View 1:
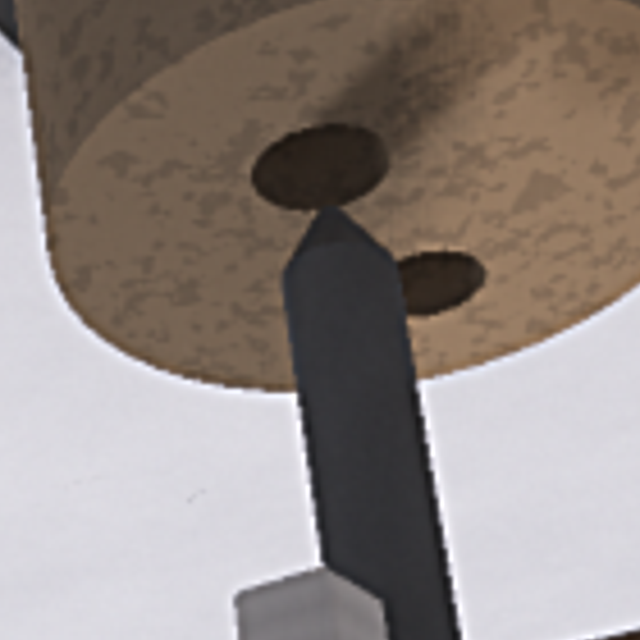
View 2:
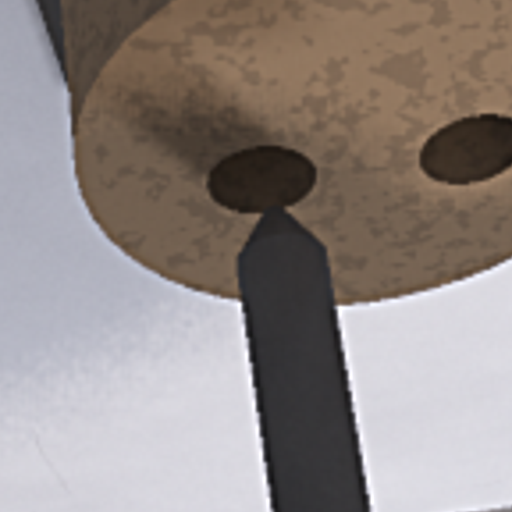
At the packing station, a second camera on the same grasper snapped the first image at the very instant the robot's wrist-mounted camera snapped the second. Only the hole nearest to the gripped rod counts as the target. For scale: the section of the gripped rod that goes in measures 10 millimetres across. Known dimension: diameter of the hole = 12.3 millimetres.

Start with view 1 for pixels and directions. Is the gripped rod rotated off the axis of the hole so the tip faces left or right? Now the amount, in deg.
Right, 2°
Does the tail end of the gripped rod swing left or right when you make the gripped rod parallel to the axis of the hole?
Right
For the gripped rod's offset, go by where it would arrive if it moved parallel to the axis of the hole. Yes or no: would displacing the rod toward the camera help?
Yes
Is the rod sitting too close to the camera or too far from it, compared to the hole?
Too far
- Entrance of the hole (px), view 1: x=321, y=169
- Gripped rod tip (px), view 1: x=329, y=212
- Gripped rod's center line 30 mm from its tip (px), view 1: x=380, y=536
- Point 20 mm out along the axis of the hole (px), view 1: x=362, y=373
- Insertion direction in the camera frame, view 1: [-0.18, -0.92, 0.34]
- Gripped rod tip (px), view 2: x=273, y=210
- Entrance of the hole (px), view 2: x=262, y=181
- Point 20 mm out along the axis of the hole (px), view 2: x=284, y=339
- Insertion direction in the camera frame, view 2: [-0.14, -0.92, 0.36]
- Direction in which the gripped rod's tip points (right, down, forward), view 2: [-0.15, -0.93, 0.32]
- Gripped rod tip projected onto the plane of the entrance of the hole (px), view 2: x=269, y=182
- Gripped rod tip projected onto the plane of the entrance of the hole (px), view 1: x=321, y=175
